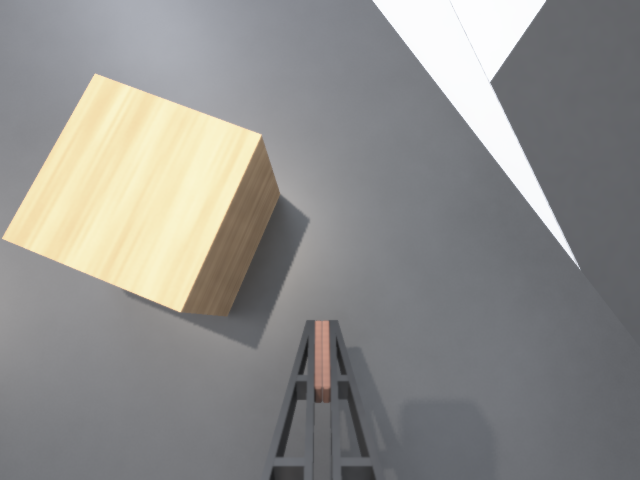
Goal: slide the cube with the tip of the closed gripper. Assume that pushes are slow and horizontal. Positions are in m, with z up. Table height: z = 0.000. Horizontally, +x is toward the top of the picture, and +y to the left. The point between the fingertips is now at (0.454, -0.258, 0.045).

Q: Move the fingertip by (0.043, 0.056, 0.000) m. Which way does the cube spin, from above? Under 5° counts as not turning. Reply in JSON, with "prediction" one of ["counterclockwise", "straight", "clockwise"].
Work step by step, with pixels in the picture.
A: The push goes from (322, 328) to (165, 206).
In the picture, it goes mostly left.
The center of mass is at (170, 211). Projected to the push's height, it's at (156, 201).
The push's line passes through the center of mass.
Pushing left, through the center of mass, slides it with almost no turn.
Answer: {"prediction": "straight"}

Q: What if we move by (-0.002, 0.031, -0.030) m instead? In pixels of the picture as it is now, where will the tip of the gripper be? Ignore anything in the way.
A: (246, 333)

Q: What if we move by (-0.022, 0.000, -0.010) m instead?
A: (322, 392)

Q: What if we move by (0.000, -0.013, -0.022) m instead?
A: (355, 327)
